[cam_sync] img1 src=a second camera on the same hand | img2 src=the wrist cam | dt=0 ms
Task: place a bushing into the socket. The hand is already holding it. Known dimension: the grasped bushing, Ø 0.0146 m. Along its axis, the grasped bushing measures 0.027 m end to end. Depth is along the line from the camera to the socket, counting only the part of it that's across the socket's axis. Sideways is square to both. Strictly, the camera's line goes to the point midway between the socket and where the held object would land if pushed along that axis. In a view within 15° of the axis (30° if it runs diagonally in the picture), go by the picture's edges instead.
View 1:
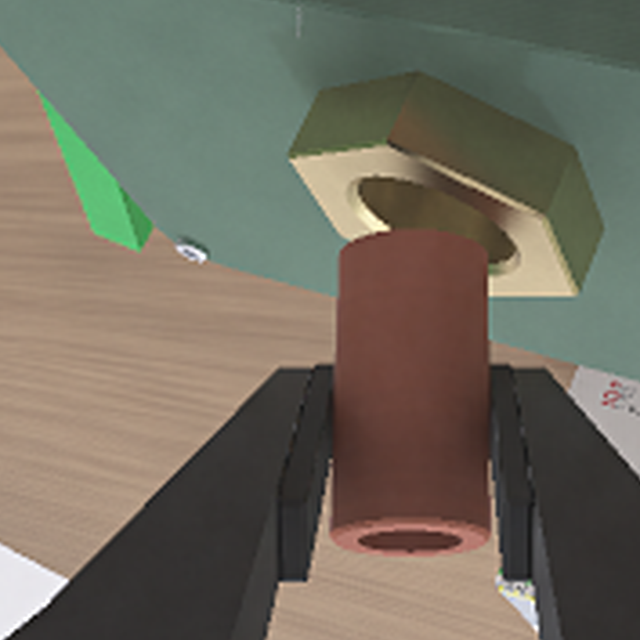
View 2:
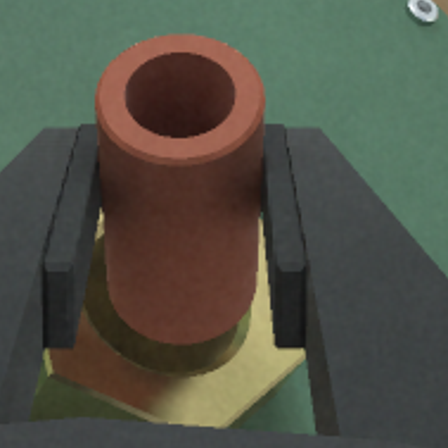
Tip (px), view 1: x=413, y=258
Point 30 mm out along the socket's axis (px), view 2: x=289, y=110
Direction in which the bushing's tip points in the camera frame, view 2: [-0.02, 0.72, 0.69]
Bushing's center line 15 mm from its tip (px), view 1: x=411, y=407
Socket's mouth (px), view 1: x=432, y=227
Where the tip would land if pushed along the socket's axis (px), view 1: x=429, y=222
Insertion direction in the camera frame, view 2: [-0.40, 0.67, 0.63]
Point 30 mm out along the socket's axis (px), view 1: x=306, y=507
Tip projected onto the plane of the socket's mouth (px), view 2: x=167, y=300
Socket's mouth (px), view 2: x=164, y=290
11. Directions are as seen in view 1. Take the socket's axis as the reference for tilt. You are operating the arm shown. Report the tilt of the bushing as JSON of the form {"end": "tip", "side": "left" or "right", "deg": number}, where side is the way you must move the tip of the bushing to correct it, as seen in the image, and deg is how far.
{"end": "tip", "side": "right", "deg": 22}
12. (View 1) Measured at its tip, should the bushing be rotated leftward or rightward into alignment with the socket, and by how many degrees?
Rightward, 22°
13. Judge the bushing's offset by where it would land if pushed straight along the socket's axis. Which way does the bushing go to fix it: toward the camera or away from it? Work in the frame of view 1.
Away from the camera, 1.0 mm.
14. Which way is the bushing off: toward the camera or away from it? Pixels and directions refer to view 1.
Toward the camera, 1.0 mm.
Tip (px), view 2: x=182, y=278
